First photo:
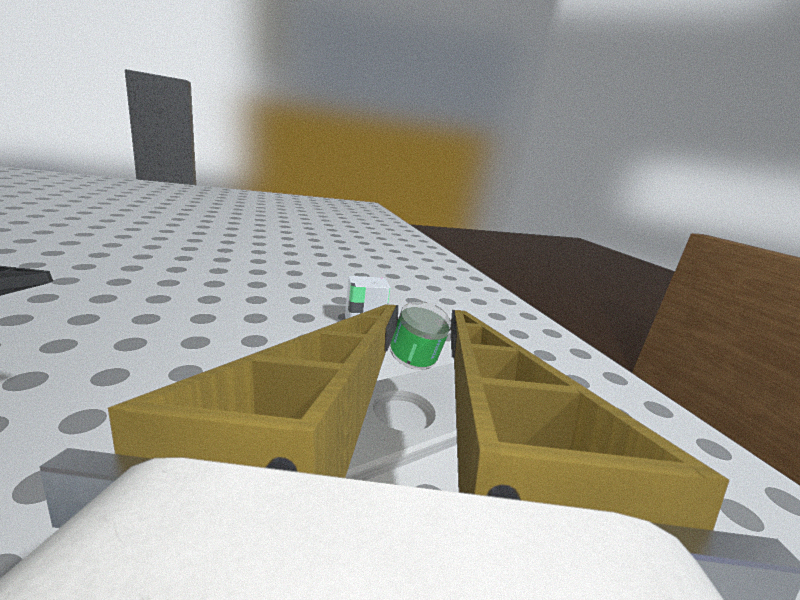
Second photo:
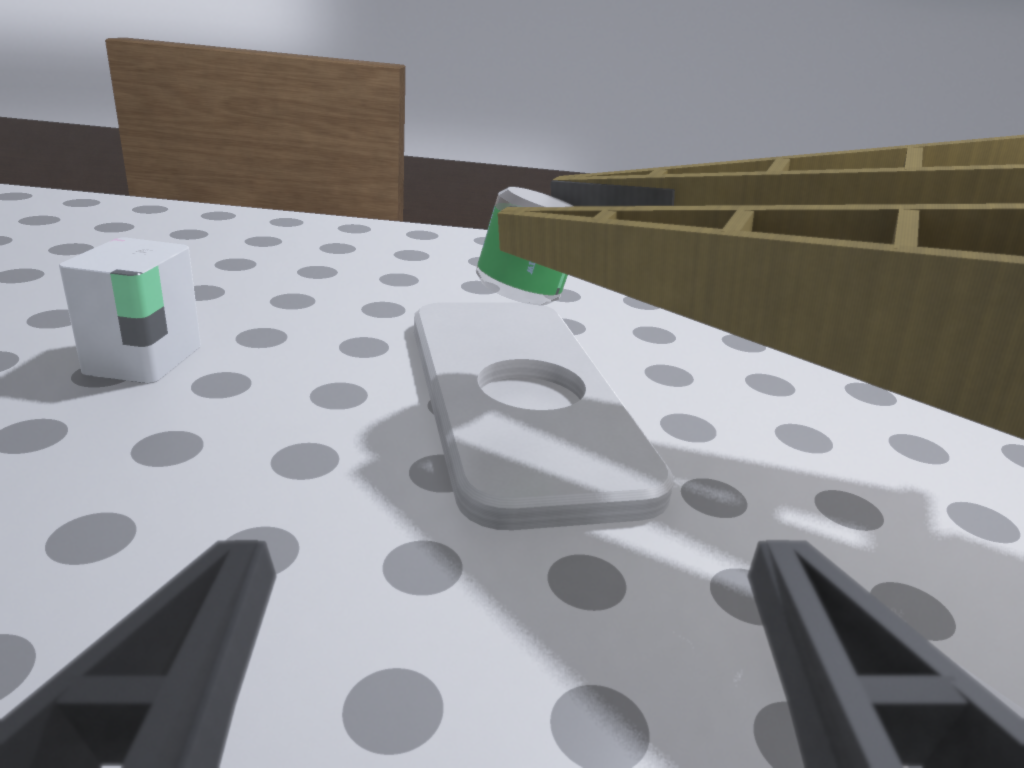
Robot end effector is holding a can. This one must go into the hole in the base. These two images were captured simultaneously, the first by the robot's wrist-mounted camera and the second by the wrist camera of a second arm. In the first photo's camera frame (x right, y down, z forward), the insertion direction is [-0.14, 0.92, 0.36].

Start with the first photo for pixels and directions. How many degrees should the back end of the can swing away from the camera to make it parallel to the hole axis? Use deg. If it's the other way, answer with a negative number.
10

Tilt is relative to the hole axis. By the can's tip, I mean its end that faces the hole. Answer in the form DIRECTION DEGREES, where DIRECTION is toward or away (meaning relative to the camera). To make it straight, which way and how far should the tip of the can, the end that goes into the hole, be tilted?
toward 10

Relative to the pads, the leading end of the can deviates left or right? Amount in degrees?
left, 14°

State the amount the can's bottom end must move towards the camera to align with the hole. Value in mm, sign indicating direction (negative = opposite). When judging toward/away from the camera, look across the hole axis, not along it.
7.5

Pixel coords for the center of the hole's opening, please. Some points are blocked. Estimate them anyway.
(404, 409)

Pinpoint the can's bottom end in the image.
(412, 355)

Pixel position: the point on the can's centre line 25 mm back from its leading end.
(427, 314)

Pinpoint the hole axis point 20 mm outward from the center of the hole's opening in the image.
(410, 375)

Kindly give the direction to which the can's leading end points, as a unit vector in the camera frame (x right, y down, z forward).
[-0.26, 0.82, 0.52]

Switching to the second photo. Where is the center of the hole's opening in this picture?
(531, 382)

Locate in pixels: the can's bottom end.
(515, 290)

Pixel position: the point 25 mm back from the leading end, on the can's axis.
(544, 202)

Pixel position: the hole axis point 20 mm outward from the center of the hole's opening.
(539, 319)

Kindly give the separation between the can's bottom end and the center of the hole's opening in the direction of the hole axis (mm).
26.9 mm

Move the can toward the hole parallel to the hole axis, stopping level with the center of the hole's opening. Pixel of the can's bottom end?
(507, 376)

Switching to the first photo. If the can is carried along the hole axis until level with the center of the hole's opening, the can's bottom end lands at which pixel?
(404, 400)
